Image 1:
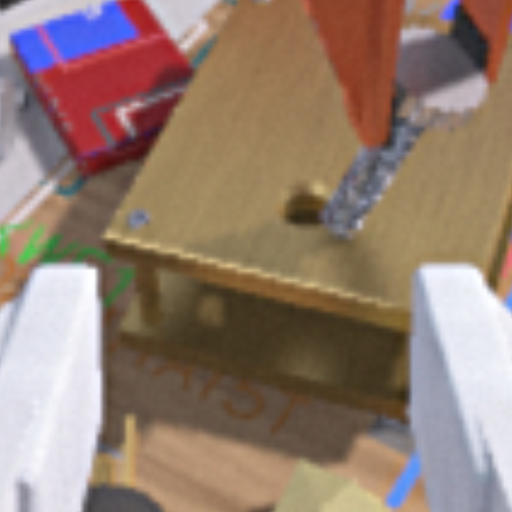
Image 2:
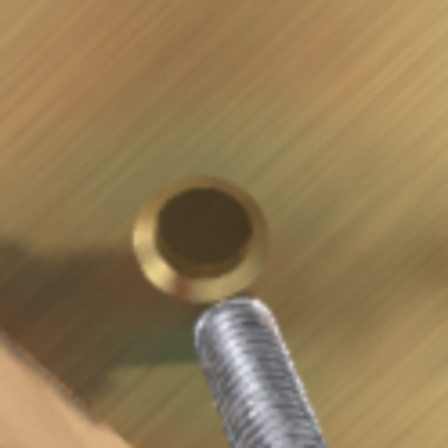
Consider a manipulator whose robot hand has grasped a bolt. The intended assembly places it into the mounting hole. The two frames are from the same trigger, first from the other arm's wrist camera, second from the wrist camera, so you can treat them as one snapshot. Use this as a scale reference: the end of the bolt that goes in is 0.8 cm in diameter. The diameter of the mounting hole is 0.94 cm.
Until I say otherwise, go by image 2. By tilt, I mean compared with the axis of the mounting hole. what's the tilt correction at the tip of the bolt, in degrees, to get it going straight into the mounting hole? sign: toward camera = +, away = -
-13°
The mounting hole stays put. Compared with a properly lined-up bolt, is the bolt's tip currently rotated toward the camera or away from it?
The tip is rotated 13° toward the camera.
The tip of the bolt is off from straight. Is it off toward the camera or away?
toward
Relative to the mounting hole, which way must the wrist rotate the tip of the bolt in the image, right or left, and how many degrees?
Right, 17 degrees
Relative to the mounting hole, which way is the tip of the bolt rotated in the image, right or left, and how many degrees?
Left, 17 degrees
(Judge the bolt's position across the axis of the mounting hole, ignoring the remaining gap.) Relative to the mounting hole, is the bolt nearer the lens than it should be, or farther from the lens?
Farther
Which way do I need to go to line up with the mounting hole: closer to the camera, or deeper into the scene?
Closer to the camera.
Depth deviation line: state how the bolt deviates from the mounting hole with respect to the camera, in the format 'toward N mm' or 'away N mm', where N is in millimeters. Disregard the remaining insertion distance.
away 8.1 mm
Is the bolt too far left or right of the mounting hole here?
right
